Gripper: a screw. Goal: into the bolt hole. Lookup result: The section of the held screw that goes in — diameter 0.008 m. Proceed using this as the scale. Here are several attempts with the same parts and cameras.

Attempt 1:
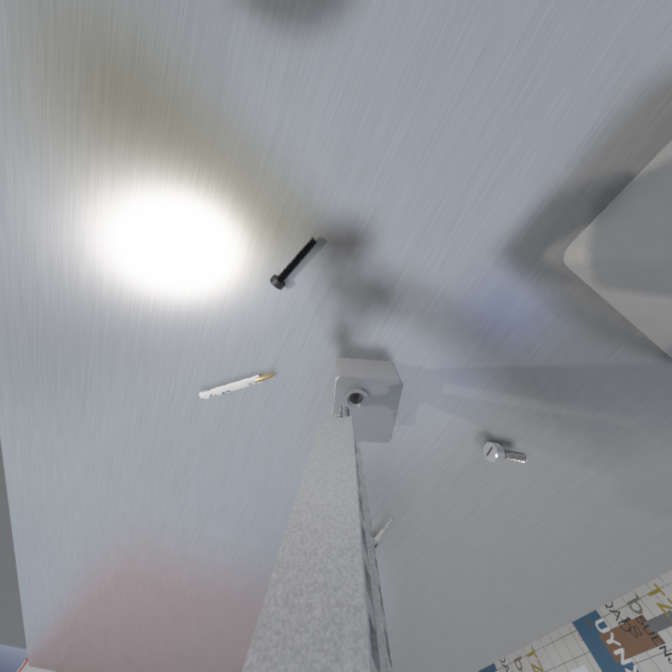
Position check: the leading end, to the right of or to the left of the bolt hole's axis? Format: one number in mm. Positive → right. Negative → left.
-8.4
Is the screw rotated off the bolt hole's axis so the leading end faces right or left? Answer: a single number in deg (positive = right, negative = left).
6
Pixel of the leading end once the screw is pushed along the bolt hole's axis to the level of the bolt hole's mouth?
[343, 397]

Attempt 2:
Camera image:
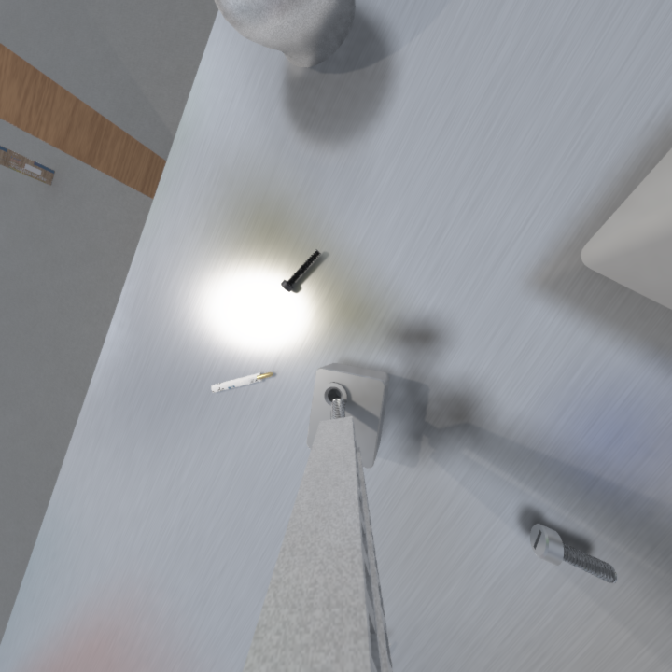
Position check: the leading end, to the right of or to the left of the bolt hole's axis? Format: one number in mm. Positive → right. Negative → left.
3.6
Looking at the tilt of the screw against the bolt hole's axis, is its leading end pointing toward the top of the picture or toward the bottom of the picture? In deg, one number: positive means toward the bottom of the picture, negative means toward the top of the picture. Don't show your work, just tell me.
-22
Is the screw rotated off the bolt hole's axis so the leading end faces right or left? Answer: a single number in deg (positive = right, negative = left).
-16
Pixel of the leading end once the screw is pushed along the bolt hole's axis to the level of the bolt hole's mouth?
[339, 402]

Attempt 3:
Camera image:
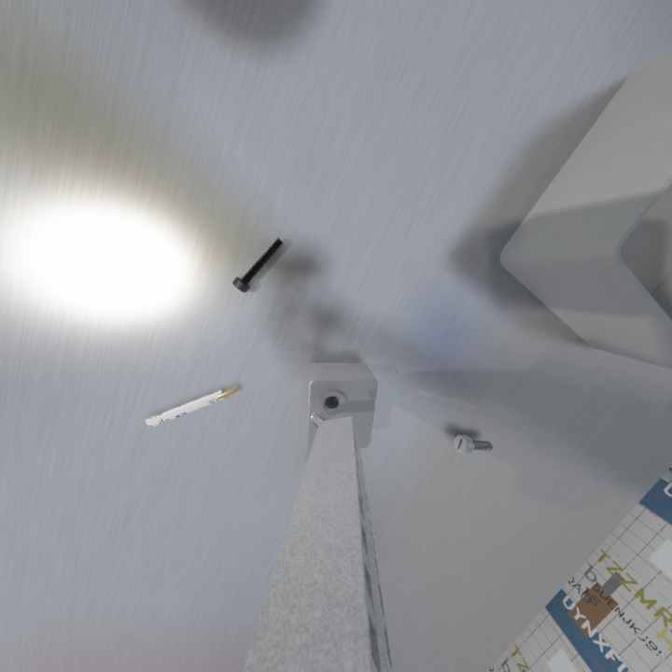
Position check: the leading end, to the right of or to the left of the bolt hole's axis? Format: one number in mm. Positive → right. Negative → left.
-10.5
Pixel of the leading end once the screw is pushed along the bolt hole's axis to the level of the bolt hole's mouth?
[316, 408]

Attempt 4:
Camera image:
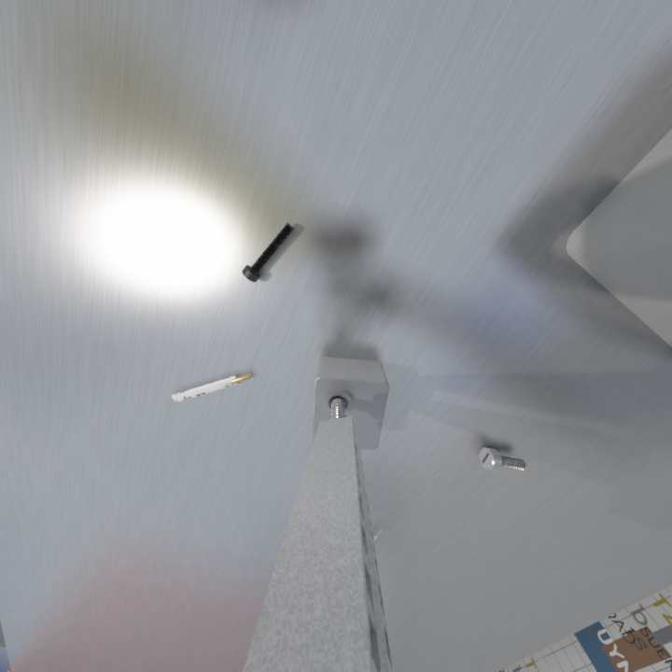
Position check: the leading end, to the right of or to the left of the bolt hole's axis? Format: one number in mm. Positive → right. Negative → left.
0.0
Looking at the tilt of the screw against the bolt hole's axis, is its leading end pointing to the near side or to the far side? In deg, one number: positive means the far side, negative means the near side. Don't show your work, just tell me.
0
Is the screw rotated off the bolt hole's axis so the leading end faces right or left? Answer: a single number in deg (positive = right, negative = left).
0
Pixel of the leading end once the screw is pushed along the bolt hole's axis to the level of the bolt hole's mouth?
[338, 403]

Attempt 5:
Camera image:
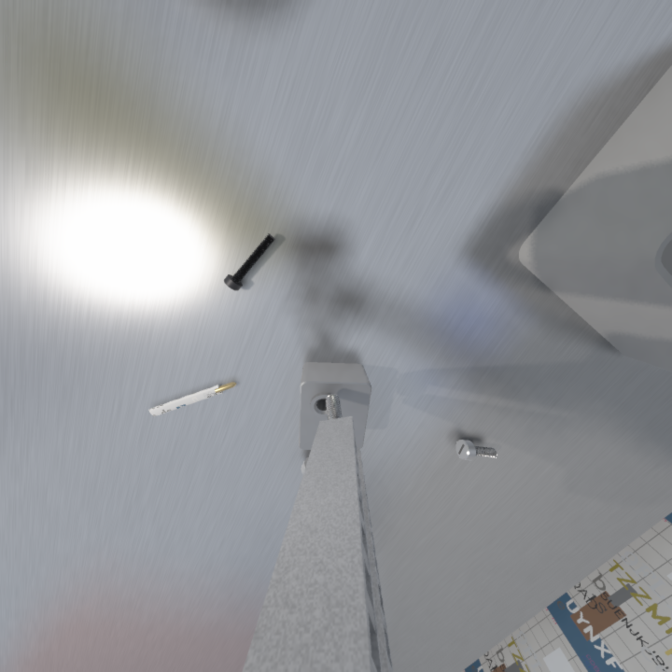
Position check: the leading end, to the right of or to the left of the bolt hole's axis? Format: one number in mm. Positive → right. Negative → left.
5.5
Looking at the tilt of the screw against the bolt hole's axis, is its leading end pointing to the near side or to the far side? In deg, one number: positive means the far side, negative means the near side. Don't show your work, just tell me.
-9
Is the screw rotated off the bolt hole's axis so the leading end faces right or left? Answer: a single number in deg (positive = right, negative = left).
-1
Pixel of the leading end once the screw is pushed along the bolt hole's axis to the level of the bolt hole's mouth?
[332, 394]

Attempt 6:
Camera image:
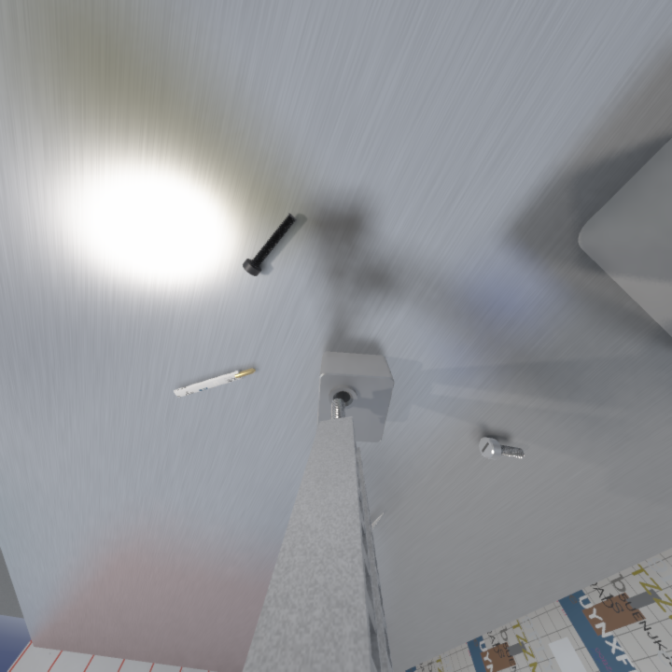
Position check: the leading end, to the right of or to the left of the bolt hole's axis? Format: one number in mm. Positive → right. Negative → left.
-2.9
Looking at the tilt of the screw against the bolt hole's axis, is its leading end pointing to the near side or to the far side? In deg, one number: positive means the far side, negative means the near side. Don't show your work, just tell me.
3
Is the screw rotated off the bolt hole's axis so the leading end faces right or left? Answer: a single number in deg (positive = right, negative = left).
1
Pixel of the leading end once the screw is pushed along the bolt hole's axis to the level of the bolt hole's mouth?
[338, 402]

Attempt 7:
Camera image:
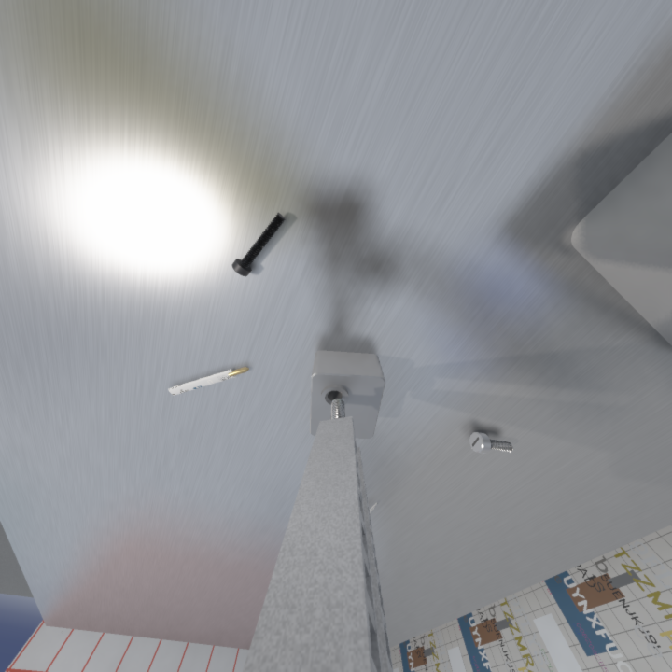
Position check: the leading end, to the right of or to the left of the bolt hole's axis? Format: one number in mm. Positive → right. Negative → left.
2.0
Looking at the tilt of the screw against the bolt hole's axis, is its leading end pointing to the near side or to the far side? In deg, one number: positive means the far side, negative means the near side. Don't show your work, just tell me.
6
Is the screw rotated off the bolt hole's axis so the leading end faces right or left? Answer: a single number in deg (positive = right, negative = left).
1
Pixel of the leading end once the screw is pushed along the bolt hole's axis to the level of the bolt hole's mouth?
[338, 400]

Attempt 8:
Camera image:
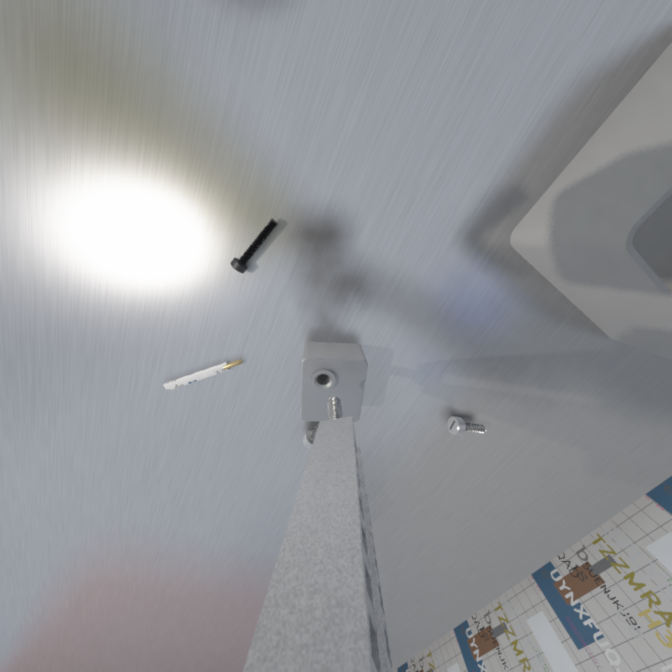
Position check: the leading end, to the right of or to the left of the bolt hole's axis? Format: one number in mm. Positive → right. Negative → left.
5.9
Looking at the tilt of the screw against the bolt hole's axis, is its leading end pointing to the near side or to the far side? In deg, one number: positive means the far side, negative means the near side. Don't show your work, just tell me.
-3
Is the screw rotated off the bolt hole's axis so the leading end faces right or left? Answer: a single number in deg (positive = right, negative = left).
-1
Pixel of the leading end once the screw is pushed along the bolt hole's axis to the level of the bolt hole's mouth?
[332, 381]
